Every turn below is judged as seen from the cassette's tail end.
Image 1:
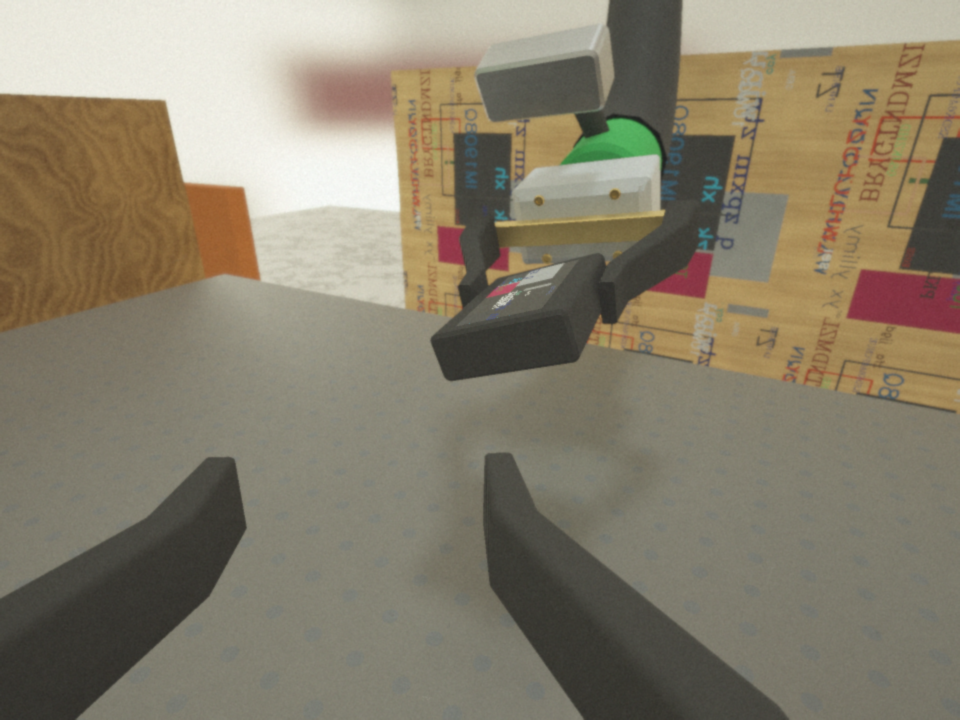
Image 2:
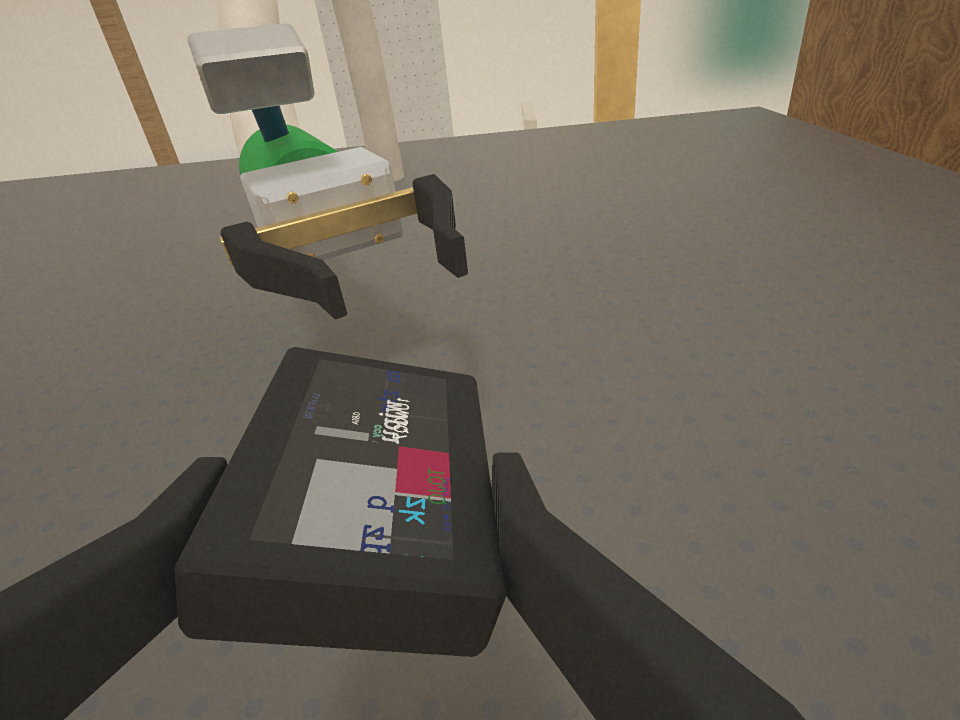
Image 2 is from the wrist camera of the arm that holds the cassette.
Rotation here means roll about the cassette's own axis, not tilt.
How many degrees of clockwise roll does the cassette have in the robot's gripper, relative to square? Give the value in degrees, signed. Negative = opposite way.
11

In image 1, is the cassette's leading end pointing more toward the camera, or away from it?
toward
